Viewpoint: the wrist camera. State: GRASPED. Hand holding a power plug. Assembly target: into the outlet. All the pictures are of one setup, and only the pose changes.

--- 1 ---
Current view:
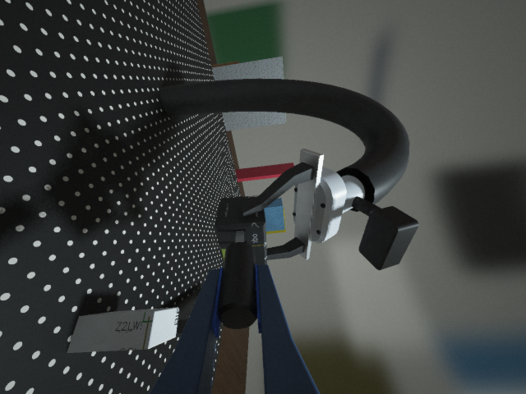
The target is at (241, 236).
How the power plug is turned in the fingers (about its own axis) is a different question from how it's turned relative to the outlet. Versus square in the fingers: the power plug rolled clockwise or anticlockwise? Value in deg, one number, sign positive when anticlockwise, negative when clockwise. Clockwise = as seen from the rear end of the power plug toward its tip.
0
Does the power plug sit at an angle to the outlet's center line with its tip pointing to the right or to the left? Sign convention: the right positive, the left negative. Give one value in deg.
0
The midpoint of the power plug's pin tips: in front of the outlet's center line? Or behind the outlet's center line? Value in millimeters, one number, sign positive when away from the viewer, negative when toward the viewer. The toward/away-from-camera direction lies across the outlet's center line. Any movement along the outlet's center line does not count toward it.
0.0
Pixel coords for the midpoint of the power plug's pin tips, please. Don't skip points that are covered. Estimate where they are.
(241, 237)
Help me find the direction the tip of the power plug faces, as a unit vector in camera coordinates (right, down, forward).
[-0.07, -0.52, 0.85]

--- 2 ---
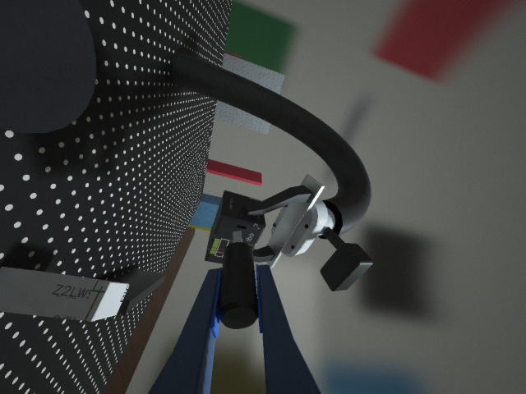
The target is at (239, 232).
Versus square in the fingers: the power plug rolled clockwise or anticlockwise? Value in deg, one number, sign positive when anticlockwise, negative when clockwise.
0
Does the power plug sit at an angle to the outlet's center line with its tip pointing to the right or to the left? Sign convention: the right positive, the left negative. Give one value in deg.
-1
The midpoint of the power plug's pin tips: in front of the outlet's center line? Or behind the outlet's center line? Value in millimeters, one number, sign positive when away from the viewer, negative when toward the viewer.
-3.2
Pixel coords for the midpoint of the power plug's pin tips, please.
(238, 237)
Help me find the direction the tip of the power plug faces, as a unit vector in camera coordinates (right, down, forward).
[-0.13, -0.50, 0.86]

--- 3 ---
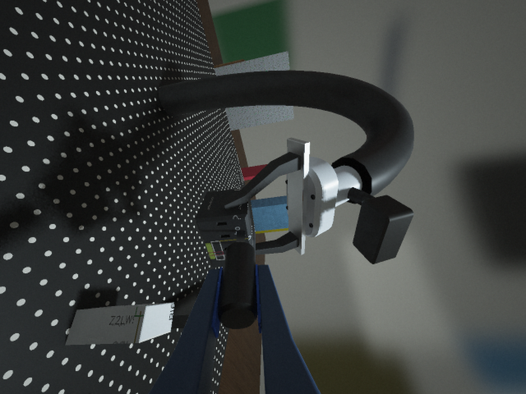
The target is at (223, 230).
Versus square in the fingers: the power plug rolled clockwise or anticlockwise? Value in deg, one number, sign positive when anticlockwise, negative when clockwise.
-5
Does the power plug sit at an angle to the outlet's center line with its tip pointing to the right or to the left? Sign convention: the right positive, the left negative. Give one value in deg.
-2
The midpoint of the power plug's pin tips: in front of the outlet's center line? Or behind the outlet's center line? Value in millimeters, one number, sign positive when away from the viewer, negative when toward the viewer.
4.6
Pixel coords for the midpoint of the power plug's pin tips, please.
(241, 237)
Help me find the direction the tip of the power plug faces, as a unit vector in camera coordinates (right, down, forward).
[-0.07, -0.52, 0.85]

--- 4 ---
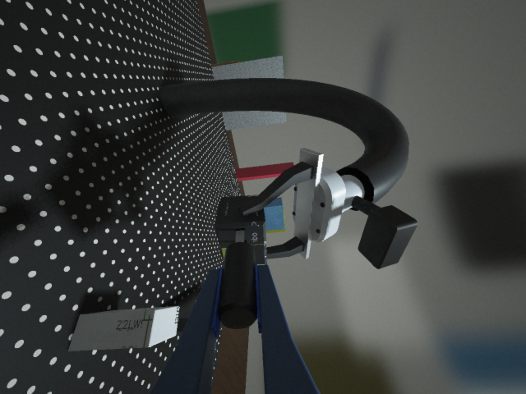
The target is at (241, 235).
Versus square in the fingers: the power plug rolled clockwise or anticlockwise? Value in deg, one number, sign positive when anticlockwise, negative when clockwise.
0
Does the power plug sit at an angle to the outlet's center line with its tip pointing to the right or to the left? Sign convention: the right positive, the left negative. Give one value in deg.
0
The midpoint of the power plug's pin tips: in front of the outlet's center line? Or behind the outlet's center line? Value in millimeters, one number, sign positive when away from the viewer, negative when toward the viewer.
-0.1
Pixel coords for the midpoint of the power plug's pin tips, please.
(241, 236)
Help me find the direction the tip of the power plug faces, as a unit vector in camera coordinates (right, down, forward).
[-0.07, -0.52, 0.85]
